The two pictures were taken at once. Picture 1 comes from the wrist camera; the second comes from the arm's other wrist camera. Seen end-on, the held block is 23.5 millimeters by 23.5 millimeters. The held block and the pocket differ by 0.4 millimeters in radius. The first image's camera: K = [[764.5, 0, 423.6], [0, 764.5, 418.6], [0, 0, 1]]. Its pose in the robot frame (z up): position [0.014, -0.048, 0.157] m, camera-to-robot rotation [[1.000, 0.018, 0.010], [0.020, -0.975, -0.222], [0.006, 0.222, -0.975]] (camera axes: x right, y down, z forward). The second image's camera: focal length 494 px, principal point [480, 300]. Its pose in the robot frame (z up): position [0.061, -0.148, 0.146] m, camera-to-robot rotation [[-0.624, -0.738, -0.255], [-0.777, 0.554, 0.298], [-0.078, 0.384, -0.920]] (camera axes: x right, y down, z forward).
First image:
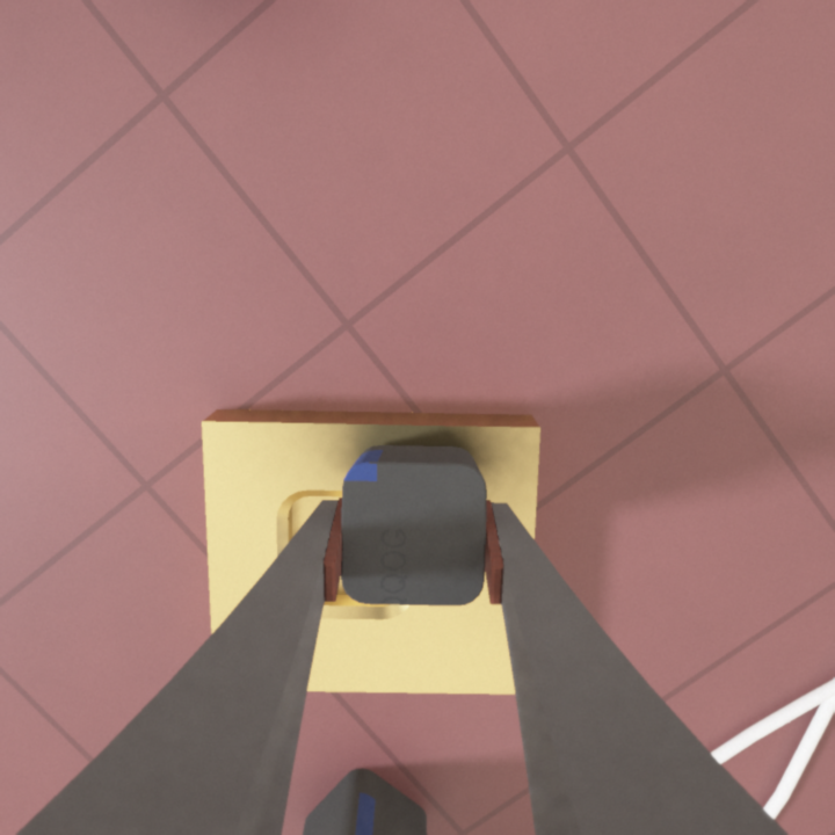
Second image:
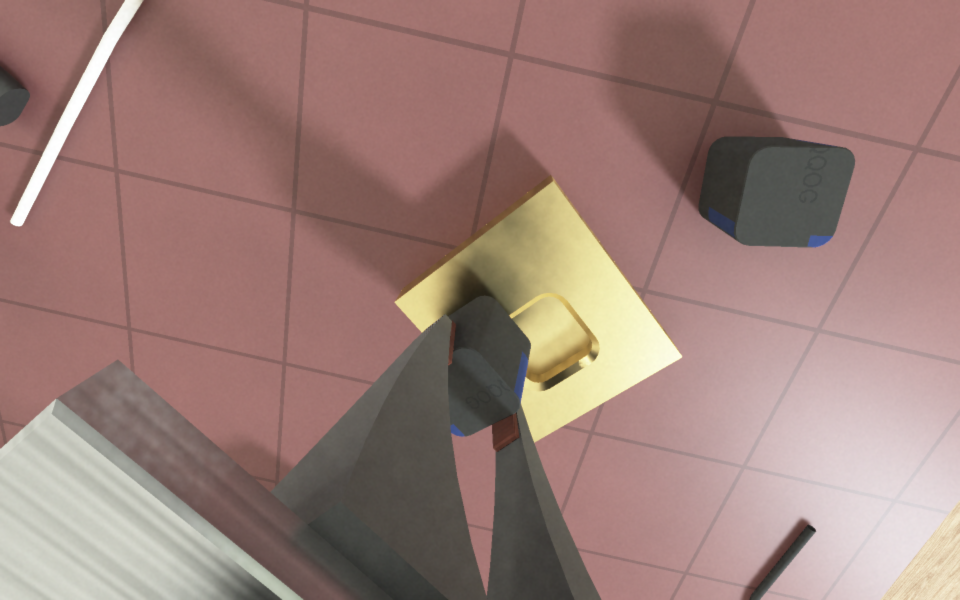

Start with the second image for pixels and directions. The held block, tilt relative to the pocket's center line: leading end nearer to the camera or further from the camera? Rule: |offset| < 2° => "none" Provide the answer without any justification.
Nearer
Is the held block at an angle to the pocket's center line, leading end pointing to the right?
Yes
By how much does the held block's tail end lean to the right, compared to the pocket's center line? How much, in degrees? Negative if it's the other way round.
-7
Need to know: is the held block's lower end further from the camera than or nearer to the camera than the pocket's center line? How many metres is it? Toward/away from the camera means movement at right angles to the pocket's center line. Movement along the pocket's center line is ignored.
0.003 m nearer
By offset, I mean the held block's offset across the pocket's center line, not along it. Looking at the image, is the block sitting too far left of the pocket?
Yes
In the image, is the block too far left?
Yes
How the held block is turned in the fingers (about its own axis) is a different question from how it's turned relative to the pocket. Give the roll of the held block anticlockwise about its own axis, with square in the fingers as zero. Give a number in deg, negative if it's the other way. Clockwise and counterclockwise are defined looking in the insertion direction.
0
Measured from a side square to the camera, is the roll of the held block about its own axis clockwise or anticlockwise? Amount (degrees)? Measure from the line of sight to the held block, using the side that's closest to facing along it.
35° clockwise
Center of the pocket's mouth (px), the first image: [345, 556]
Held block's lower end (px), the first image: [415, 505]
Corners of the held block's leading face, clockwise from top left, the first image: [357, 444], [476, 447], [473, 564], [355, 562]
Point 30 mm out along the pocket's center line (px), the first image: [329, 627]
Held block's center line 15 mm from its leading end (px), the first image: [414, 520]
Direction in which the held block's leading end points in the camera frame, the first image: [0.00, -0.07, 1.00]
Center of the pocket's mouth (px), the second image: [543, 344]
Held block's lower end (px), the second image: [482, 337]
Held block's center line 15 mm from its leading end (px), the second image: [472, 367]
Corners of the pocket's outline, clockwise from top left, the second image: [488, 337], [552, 293], [599, 351], [535, 391]
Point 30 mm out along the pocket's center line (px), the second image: [548, 399]
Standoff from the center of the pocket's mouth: 0.003 m
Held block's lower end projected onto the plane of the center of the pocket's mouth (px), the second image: [483, 332]
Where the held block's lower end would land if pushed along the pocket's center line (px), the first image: [415, 499]
